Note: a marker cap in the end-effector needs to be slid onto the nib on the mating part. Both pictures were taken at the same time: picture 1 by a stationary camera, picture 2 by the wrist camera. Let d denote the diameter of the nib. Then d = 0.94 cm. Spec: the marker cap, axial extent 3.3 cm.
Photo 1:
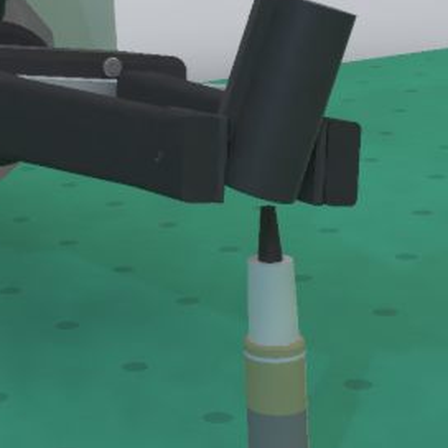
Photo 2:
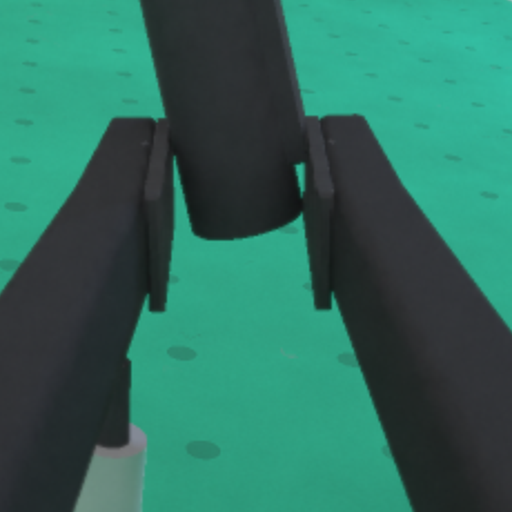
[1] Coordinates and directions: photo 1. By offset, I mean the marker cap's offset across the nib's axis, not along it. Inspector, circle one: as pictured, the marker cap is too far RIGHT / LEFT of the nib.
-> Left
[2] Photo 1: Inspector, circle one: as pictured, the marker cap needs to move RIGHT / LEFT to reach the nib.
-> Right
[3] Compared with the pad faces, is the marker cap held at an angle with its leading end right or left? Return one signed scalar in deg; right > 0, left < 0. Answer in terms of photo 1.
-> -12
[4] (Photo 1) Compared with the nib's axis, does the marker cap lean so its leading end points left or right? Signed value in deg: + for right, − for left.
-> -20
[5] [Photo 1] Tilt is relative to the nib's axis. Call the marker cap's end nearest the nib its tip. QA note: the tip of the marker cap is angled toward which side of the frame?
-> Left
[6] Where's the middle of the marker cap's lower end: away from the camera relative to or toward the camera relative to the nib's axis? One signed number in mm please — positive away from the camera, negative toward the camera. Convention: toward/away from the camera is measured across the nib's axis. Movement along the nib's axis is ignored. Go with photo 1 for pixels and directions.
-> -25.9
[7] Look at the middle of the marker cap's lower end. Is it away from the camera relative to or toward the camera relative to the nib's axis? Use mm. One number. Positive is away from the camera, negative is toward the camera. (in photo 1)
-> -25.9
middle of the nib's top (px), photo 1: (267, 207)
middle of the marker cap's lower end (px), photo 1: (253, 189)
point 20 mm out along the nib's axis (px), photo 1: (263, 102)
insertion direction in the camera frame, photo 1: [0.07, 0.99, 0.12]
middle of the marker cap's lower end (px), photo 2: (248, 221)
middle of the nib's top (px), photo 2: (118, 360)
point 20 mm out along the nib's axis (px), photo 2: (137, 192)
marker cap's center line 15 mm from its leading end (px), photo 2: (222, 105)
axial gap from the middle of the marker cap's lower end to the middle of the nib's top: 9.6 mm
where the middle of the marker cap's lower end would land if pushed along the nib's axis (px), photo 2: (238, 289)
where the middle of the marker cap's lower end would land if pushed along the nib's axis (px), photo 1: (255, 244)
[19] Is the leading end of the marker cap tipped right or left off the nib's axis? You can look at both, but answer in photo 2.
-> right
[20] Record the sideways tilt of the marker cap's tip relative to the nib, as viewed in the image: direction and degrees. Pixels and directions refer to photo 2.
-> Right, 20°
